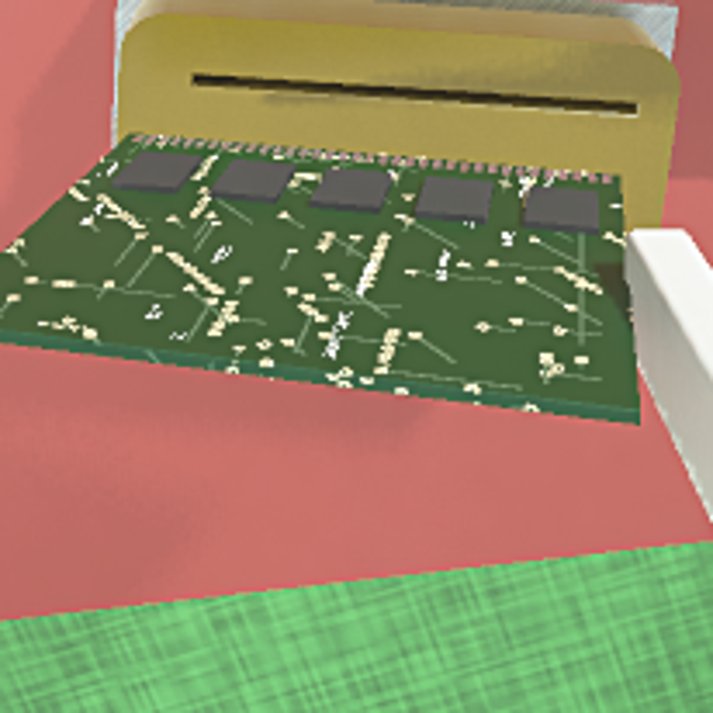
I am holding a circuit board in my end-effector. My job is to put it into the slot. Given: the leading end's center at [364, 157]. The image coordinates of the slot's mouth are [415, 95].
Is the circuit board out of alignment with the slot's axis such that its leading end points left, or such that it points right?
right
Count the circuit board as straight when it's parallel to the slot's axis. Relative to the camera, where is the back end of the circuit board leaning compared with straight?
Toward the camera
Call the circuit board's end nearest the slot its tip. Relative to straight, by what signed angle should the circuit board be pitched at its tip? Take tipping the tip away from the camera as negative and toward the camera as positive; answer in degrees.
+7°
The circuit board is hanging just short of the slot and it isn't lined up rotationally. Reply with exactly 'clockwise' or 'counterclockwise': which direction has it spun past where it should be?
counterclockwise
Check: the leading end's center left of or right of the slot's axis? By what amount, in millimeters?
left, 9.5 mm
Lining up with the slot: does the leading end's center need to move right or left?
right
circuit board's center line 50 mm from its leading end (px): [289, 311]
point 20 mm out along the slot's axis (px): [426, 145]
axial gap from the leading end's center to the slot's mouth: 22.7 mm
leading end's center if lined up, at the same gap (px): [428, 152]
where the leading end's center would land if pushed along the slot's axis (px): [358, 99]
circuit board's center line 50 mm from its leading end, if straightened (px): [385, 350]
